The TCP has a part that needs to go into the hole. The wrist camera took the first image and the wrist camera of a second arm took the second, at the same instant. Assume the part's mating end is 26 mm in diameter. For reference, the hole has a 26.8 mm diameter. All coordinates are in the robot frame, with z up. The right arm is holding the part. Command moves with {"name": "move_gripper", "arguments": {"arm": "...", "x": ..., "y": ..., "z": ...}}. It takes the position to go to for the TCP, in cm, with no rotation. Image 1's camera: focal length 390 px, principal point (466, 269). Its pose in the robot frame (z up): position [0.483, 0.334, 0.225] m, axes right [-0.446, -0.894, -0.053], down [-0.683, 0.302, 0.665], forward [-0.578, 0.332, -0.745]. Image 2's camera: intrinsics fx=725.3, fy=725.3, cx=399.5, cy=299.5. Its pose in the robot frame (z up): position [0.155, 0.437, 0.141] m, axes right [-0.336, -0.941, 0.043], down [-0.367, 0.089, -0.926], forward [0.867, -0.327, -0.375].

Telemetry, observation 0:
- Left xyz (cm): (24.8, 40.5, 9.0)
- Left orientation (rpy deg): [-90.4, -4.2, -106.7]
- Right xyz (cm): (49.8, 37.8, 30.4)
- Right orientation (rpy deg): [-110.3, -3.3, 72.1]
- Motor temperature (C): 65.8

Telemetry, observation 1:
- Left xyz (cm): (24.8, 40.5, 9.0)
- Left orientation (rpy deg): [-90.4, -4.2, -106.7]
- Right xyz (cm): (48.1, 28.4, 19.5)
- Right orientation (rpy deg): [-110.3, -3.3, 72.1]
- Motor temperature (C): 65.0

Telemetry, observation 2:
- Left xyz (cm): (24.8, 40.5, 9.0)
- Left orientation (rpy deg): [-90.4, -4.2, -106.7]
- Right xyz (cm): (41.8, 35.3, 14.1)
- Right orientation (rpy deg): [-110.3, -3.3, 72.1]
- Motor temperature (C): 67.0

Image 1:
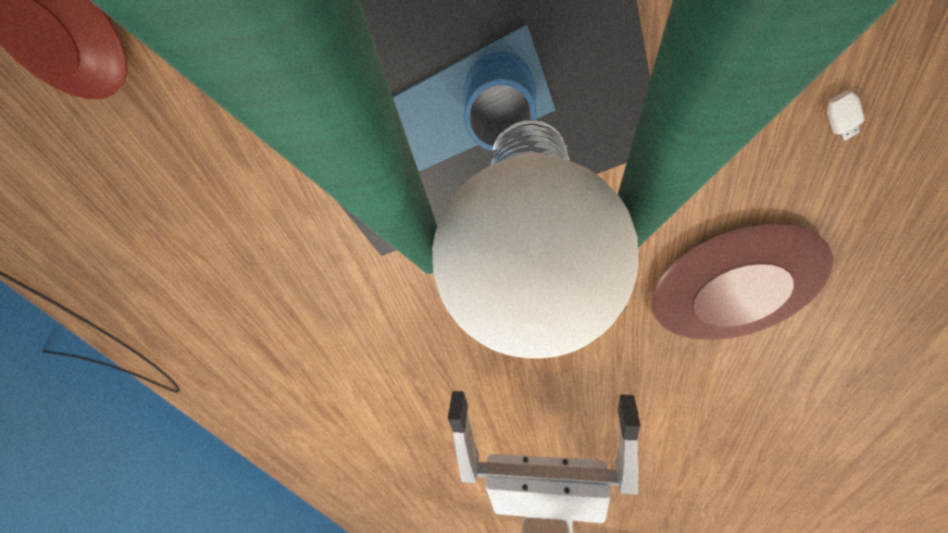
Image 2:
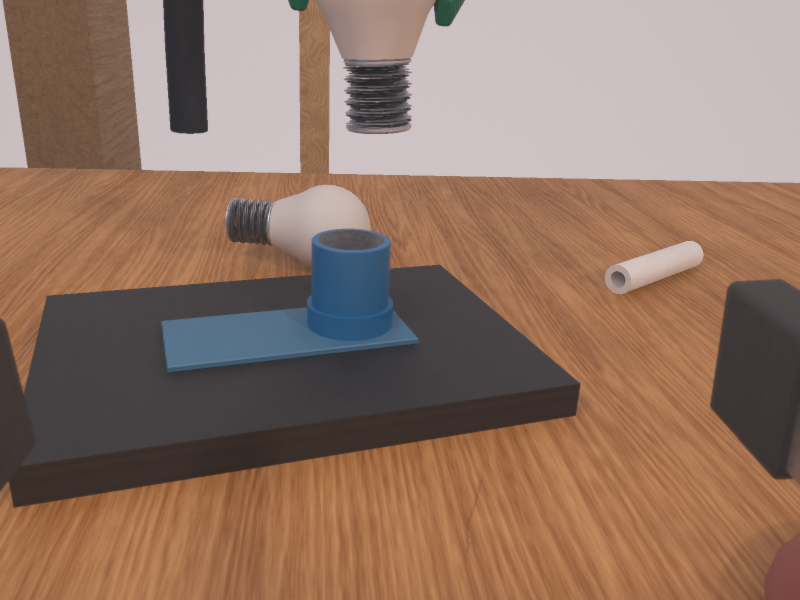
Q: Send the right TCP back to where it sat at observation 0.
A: {"name": "move_gripper", "arguments": {"arm": "right", "x": 49.8, "y": 37.8, "z": 30.4}}
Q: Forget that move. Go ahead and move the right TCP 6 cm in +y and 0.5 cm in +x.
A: {"name": "move_gripper", "arguments": {"arm": "right", "x": 42.3, "y": 41.3, "z": 14.1}}
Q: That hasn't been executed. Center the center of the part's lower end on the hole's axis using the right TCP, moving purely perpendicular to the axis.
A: {"name": "move_gripper", "arguments": {"arm": "right", "x": 41.9, "y": 36.3, "z": 14.1}}
